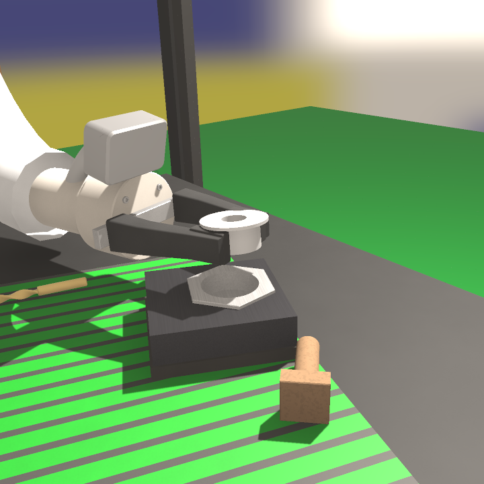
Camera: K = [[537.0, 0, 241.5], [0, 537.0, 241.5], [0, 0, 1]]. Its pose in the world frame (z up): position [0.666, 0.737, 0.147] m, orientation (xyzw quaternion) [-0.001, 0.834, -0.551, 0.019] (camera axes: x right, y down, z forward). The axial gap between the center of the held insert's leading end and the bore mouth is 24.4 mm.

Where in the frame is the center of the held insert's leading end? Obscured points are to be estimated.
[236, 246]
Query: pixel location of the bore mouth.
[229, 283]
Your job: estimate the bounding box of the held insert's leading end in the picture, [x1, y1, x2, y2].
[211, 239, 261, 255]
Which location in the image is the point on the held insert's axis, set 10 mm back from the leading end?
[235, 232]
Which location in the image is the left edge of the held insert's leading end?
[211, 248]
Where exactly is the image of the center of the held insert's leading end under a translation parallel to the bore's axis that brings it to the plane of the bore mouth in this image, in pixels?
[237, 280]
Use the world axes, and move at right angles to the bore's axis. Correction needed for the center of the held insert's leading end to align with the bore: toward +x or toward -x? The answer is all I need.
+x
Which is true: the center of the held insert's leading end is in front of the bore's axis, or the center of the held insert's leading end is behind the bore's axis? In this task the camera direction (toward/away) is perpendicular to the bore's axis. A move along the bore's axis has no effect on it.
Behind
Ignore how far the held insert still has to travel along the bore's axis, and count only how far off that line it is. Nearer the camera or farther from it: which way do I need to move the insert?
Nearer the camera.
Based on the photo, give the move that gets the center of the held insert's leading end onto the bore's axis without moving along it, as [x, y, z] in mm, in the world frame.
[4.9, 4.9, 0.0]
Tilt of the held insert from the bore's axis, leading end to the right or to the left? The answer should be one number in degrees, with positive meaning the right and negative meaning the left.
2
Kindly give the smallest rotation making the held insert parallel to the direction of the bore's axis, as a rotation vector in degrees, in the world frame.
[-6, -3, 0]
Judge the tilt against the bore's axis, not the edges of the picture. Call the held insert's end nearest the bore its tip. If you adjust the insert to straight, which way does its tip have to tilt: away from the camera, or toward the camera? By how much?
Away from the camera, 6 degrees
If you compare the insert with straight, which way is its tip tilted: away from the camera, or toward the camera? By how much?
Toward the camera, 6 degrees
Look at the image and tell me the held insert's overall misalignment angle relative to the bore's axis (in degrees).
6°
